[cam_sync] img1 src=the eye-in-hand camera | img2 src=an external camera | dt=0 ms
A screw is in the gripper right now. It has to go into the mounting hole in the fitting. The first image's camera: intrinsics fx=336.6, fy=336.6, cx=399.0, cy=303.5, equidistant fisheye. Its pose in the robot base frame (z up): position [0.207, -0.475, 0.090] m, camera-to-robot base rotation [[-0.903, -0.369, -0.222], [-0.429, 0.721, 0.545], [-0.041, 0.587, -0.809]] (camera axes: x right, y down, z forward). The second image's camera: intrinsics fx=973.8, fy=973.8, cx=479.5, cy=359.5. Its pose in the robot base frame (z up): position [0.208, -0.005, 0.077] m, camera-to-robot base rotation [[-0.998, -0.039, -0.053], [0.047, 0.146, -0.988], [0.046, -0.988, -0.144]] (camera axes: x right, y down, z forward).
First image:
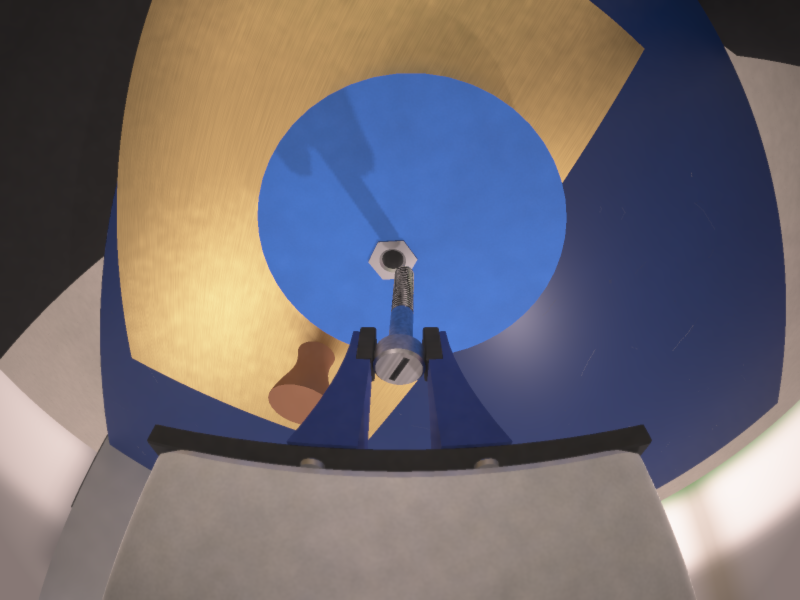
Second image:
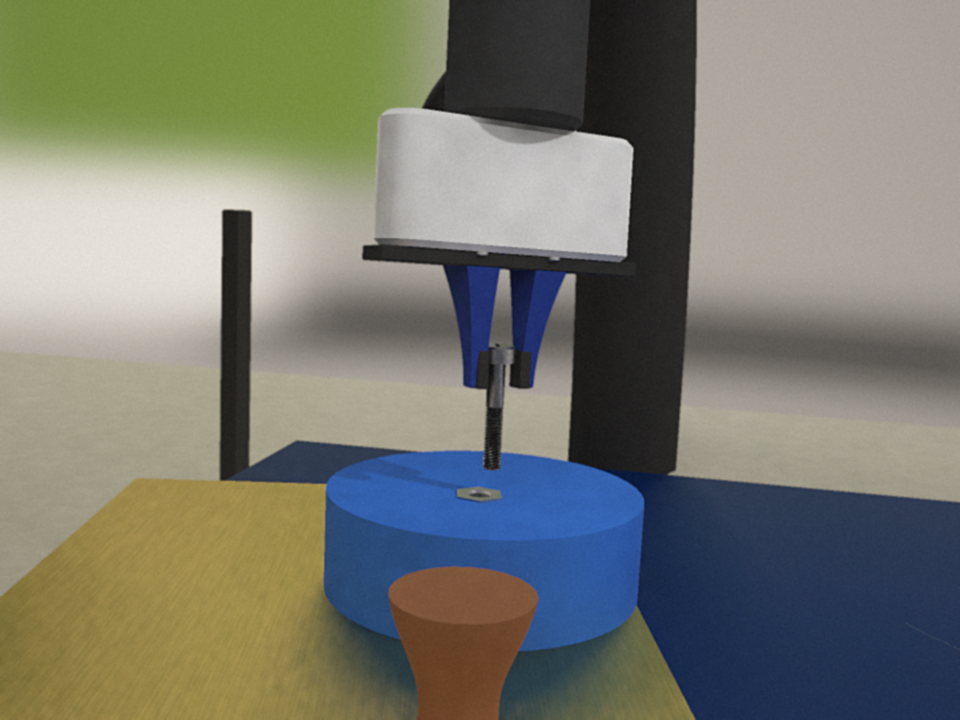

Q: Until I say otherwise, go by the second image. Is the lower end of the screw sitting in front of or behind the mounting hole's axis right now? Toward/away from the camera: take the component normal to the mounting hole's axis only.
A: behind
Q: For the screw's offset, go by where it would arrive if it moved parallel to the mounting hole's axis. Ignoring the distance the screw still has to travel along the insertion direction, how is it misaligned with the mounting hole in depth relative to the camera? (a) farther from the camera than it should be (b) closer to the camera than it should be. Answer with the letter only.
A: a
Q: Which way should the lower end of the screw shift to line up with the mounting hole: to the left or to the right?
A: left
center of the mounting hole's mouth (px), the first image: [392, 260]
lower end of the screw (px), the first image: [404, 273]
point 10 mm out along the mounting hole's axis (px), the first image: [391, 272]
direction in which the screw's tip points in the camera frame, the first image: [0.04, -0.59, 0.81]
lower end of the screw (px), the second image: [491, 468]
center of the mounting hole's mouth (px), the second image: [479, 493]
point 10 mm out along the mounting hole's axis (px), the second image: [480, 470]
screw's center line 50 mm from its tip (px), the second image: [497, 352]
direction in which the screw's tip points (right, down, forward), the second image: [-0.05, 0.99, 0.14]
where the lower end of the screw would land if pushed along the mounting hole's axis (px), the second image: [490, 492]
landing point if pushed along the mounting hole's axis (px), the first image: [405, 261]
